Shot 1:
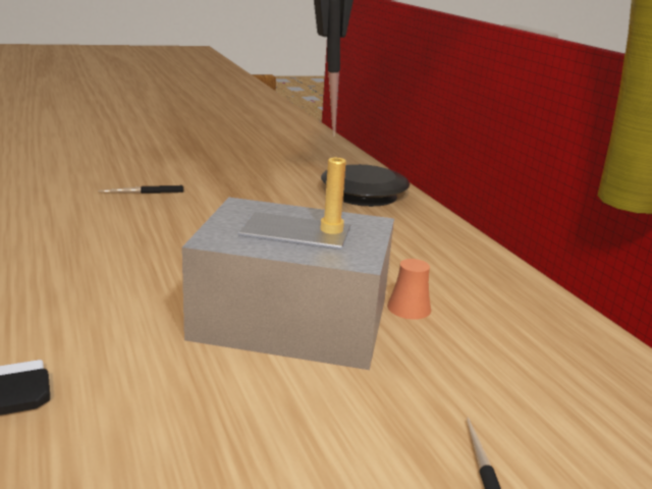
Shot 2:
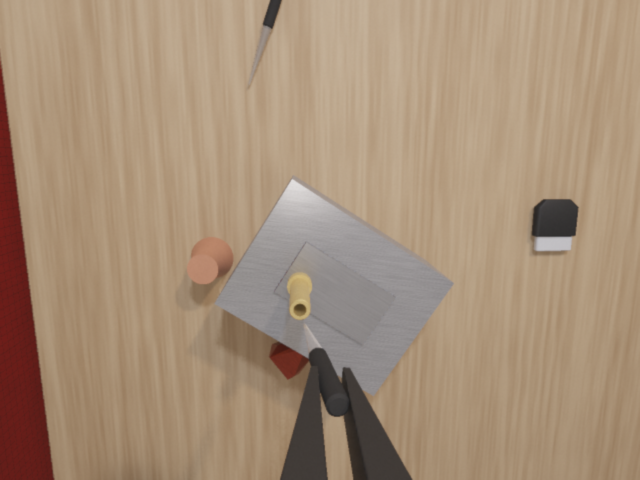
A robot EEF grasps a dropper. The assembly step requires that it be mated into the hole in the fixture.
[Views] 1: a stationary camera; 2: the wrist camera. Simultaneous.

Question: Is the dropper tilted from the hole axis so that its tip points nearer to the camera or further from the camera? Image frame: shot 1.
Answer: further
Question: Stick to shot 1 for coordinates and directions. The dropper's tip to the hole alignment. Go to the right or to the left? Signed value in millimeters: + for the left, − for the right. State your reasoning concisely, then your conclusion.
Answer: Tip at (334, 136), hole at (337, 160)
Gap along the axis ≈ 15.1 mm
Pushed straight in, it lands at (332, 159)
Its miss has a component of 4.7 px to the left
Scale that way ≈ 1.56 px/mm
Offset = 4.7 / 1.56 = 3.0 mm
=> -3.0
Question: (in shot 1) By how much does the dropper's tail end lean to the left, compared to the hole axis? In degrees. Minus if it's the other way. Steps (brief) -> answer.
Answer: Tip at (334, 136)
50 mm back along its center line: (333, 56)
If it were straight, that would be at (340, 54)
The difference has a component of 6.1 px to the left
At about 1.67 px/mm, that's 6.1 / 1.67 = 3.7 mm
Its tail end leans asin(3.7 / 50) = 4° that way, so its tip points to the right
=> 4
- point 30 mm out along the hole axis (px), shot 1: (340, 113)
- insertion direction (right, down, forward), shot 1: [-0.07, 0.91, 0.42]
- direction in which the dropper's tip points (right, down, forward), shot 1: [0.01, 0.86, 0.51]
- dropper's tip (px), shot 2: (304, 324)
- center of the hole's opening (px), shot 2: (299, 309)
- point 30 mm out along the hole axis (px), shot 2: (300, 332)
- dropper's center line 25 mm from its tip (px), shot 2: (311, 342)
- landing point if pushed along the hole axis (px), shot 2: (304, 314)
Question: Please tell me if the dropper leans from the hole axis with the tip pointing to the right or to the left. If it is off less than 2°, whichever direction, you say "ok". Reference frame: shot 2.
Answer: left
